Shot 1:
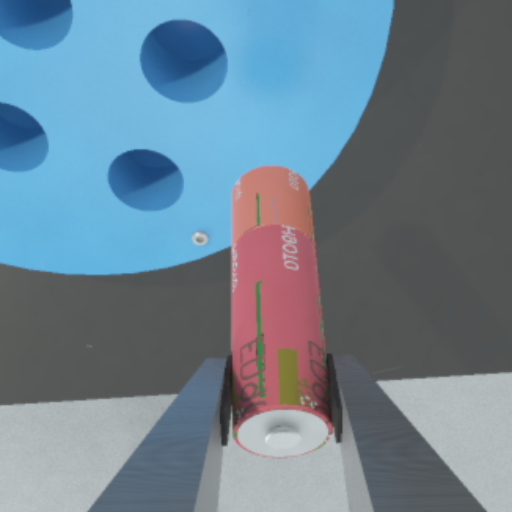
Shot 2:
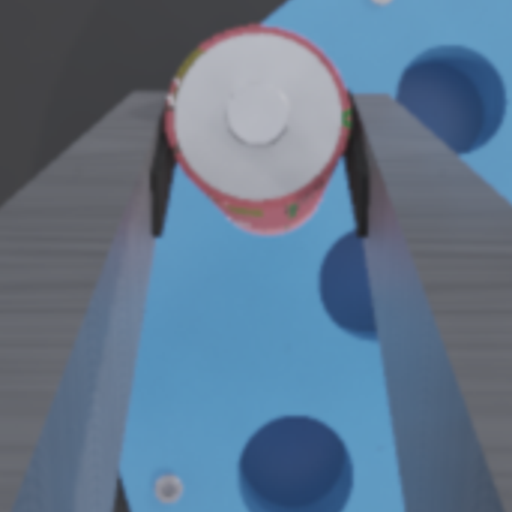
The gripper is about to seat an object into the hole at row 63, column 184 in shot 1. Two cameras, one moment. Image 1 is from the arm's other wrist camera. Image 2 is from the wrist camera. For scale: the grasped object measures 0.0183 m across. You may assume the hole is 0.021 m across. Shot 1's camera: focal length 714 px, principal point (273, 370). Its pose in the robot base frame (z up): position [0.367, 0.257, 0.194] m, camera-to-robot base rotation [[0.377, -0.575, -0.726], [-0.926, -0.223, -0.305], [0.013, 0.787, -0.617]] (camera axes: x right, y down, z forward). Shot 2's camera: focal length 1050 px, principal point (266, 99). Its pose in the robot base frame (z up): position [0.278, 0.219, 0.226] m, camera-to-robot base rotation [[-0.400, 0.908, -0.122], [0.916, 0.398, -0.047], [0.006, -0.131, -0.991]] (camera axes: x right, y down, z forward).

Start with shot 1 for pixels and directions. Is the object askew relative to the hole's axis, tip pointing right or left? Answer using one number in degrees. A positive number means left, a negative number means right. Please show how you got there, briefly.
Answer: Tip at (270, 196)
50 mm back along its center line: (279, 367)
If it were straight, that would be at (273, 362)
The difference has a component of 6.9 px right
At about 5.18 px/mm, that's 6.9 / 5.18 = 1.3 mm
Its tail end leans asin(1.3 / 50) = 1° that way, so its tip points left
Final answer: +1
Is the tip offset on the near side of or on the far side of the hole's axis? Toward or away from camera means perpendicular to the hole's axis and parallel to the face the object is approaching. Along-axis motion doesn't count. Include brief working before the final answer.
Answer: Tip at (270, 196), hole at (184, 63)
Gap along the axis ≈ 28.6 mm
Pushed straight in, it lands at (269, 126)
Its miss has a component of 56.1 px to the far side
Scale that way ≈ 3.67 px/mm
Offset = 56.1 / 3.67 = 15.3 mm
Final answer: far side
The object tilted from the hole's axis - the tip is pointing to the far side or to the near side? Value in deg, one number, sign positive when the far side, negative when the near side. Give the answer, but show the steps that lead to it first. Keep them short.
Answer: Tip at (270, 196)
50 mm back along its center line: (279, 367)
If it were straight, that would be at (273, 362)
The difference has a component of 5.1 px to the far side
At about 3.26 px/mm, that's 5.1 / 3.26 = 1.6 mm
Its tail end leans asin(1.6 / 50) = 2° that way, so its tip points to the near side
Final answer: -2
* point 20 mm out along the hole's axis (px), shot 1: (178, 110)
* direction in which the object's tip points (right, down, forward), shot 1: [-0.04, -0.81, 0.59]
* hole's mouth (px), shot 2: (375, 283)
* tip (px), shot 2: (268, 177)
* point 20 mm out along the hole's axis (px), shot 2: (388, 288)
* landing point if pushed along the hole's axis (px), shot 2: (267, 186)
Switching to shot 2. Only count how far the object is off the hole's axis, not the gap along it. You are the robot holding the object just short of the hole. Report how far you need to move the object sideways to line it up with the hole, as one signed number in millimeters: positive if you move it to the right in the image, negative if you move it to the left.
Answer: +20.0 mm
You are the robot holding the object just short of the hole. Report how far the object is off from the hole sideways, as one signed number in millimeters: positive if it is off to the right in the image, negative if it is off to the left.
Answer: -20.0 mm
